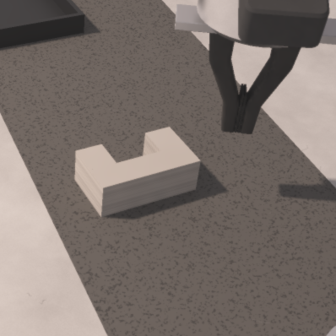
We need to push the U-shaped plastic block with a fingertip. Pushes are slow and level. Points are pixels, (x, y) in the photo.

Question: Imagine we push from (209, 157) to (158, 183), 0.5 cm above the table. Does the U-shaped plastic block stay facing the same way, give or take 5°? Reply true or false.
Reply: false
